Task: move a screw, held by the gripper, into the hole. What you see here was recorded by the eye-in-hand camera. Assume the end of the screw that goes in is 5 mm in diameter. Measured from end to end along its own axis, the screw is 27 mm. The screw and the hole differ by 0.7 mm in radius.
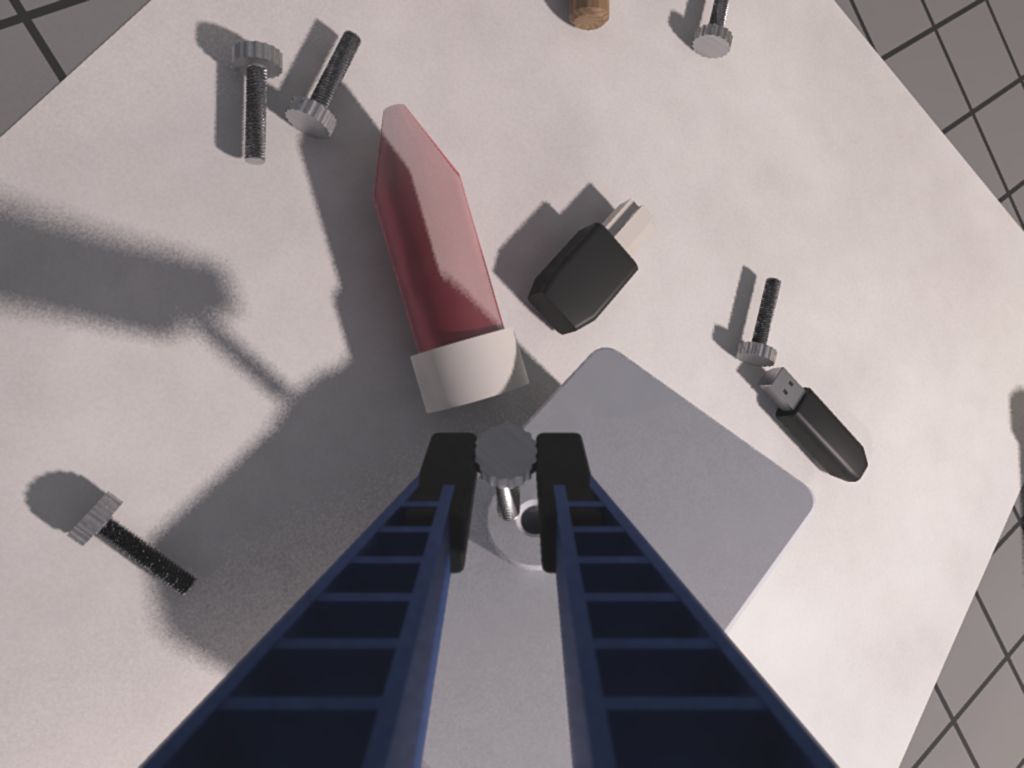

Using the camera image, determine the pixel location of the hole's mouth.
(535, 518)
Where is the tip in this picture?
(508, 511)
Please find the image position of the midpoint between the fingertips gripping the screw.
(506, 455)
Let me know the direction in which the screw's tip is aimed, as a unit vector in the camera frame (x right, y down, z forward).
[0.01, 0.55, 0.84]
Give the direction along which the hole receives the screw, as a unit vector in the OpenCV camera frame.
[0.00, 0.46, 0.89]
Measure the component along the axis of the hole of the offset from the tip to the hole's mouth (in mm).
1.5 mm
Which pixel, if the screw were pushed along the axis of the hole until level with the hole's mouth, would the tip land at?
(508, 513)
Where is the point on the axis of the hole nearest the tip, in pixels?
(535, 516)
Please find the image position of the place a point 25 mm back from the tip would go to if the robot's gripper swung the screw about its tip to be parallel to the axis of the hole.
(507, 469)
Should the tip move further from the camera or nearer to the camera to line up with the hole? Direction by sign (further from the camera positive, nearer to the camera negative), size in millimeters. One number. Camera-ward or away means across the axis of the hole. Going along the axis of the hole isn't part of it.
-1.1
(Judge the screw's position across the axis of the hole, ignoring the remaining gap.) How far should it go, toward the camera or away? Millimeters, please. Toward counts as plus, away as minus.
+1.1 mm
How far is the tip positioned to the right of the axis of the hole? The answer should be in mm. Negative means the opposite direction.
-5.7
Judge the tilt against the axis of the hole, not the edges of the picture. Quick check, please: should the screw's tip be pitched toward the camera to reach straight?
No
